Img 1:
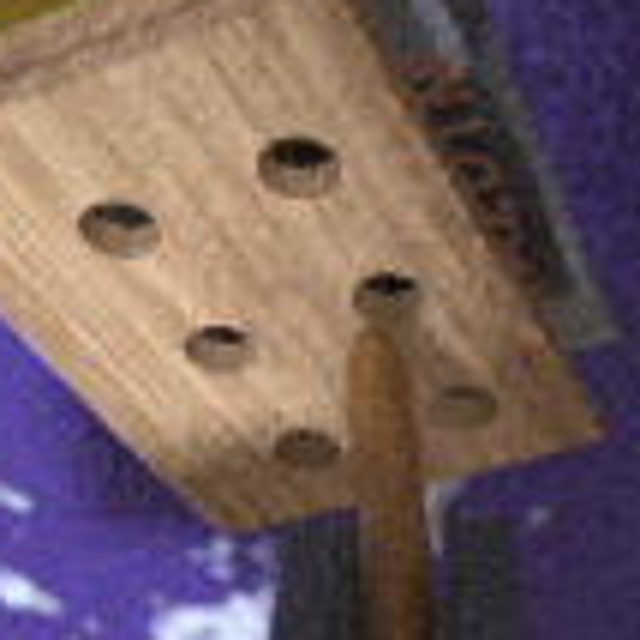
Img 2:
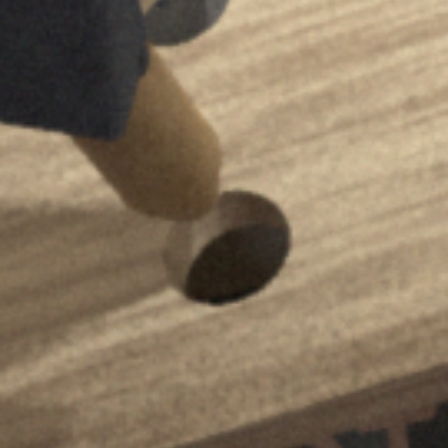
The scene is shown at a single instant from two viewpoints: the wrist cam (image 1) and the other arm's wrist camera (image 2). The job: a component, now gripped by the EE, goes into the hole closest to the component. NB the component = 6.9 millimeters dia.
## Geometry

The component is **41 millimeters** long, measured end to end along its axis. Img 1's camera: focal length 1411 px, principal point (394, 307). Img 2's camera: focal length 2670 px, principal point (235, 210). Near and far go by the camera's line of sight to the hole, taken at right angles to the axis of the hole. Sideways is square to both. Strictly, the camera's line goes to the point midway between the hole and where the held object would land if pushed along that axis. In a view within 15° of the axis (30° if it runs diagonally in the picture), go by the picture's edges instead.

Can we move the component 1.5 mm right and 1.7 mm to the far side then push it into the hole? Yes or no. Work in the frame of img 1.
No. That move goes the wrong way. Tilt the component's tail end 5° left, pivoting on its tip. Shift the component 1.5 mm right and 1.7 mm to the near side. Then slide it straight in.
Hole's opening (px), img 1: (388, 299)
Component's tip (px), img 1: (373, 337)
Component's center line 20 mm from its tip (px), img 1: (388, 500)
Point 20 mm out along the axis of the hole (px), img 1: (385, 457)
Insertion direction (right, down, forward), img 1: [0.01, -0.75, 0.66]
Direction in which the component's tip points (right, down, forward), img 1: [-0.08, -0.75, 0.66]
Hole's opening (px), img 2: (226, 247)
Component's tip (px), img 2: (189, 193)
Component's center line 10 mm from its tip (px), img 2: (133, 120)
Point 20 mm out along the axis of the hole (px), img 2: (121, 72)
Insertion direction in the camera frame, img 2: [0.29, 0.50, 0.82]
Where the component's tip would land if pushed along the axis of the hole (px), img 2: (207, 224)
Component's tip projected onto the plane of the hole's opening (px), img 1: (374, 309)
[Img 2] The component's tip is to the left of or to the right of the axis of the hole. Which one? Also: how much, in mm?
0.3 mm left
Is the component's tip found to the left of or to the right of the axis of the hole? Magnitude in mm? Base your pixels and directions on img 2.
0.3 mm left
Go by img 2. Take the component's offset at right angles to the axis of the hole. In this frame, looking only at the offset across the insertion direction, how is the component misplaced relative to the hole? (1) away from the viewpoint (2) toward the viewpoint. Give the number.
1
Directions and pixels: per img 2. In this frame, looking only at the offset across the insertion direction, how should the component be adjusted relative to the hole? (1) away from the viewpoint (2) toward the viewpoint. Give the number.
2
